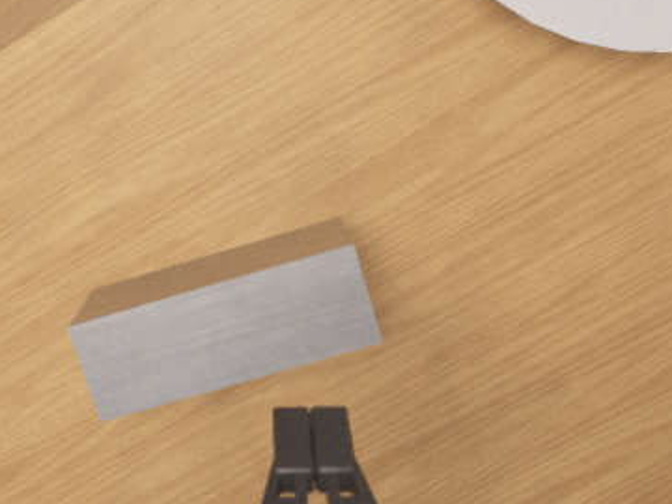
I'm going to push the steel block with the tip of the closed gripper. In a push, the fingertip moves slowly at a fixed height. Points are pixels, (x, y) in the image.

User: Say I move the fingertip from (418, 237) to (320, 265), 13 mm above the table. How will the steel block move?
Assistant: It slides along with almost no turn.
